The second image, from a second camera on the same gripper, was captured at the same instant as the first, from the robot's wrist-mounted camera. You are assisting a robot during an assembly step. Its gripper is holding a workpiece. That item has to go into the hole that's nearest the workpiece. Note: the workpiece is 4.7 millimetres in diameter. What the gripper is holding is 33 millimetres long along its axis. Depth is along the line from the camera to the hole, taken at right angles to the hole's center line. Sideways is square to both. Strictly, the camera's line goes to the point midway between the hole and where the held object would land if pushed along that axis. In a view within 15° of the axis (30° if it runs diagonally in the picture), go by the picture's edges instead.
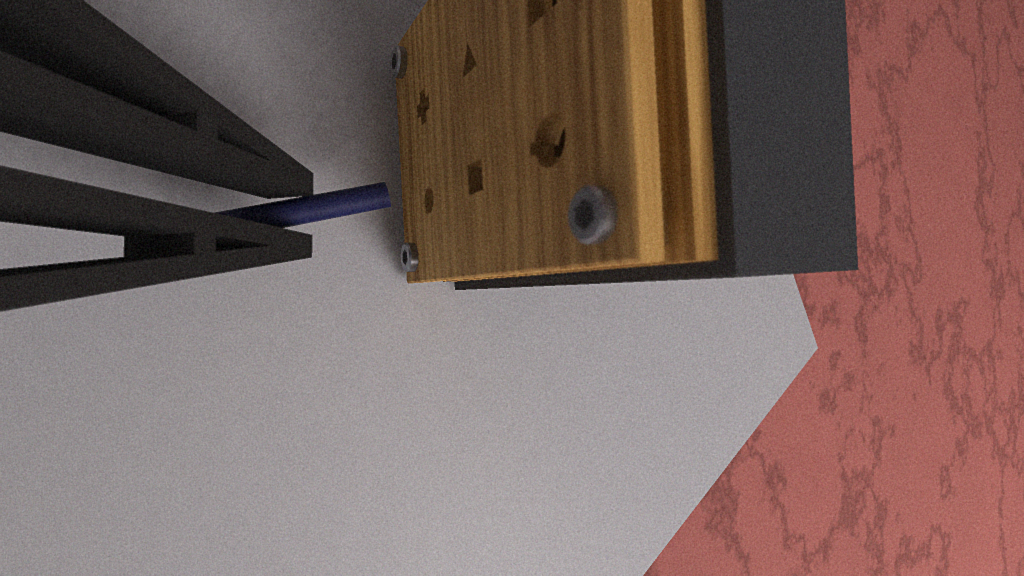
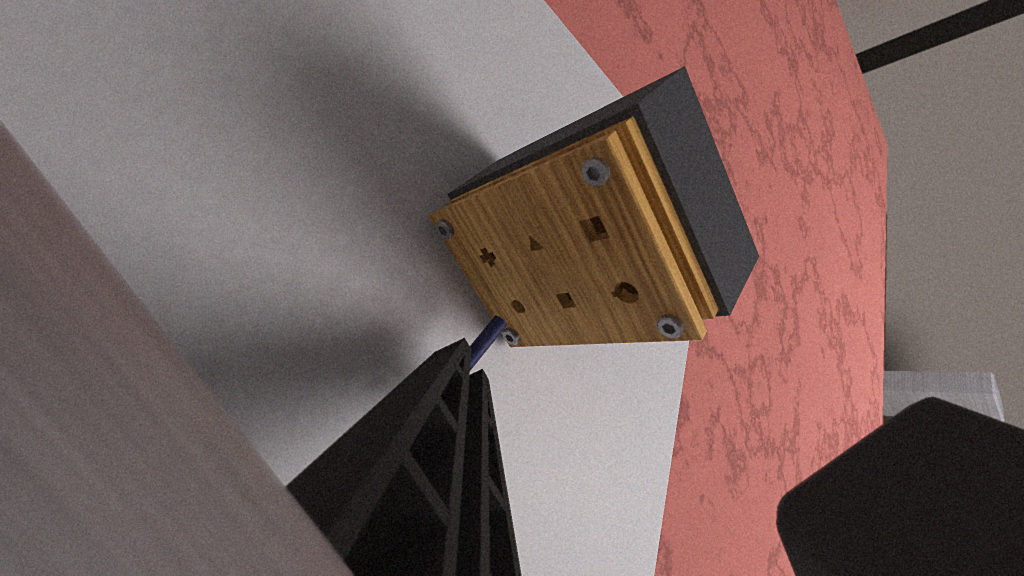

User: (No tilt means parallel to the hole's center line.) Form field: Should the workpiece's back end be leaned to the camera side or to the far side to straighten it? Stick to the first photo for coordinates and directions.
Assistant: The back end should be leaned 11° to the camera side.
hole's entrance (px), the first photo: [428, 200]
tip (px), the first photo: [387, 194]
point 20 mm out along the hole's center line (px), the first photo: [319, 194]
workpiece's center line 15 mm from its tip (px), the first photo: [303, 210]
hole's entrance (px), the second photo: [517, 307]
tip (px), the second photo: [501, 320]
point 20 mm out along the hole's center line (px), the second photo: [478, 348]
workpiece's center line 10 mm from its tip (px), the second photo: [480, 345]
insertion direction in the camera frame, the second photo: [0.57, -0.56, 0.60]
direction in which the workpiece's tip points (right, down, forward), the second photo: [0.60, -0.72, 0.34]
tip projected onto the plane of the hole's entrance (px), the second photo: [515, 305]
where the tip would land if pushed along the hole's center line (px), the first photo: [427, 196]

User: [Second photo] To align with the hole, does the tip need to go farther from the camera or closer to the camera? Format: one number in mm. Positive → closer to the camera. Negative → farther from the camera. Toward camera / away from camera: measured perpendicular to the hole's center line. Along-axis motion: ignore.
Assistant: -0.1

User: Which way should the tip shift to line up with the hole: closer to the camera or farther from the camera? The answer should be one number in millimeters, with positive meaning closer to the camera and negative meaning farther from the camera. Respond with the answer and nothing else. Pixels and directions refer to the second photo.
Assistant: -0.1
